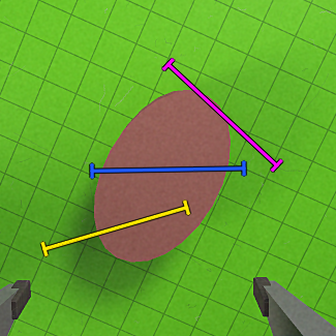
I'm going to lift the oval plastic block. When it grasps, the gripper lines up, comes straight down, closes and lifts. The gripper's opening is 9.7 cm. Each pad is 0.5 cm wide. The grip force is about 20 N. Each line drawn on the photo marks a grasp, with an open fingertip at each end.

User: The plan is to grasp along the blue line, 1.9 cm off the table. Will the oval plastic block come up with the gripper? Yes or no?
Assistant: Yes
